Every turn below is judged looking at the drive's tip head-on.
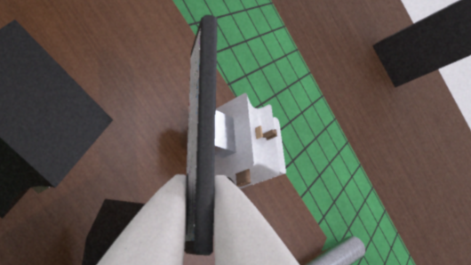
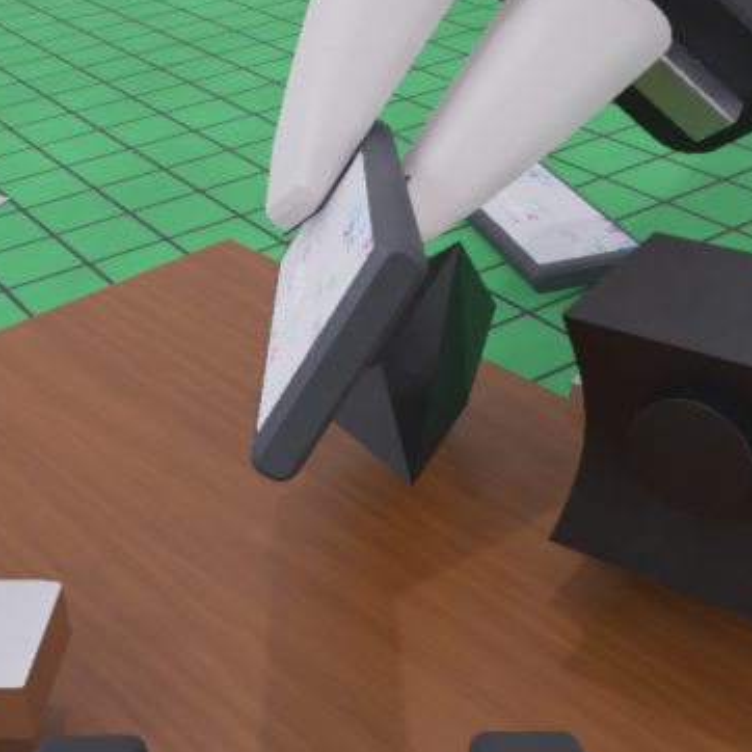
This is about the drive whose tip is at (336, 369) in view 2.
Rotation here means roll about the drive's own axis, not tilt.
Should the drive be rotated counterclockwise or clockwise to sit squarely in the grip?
clockwise
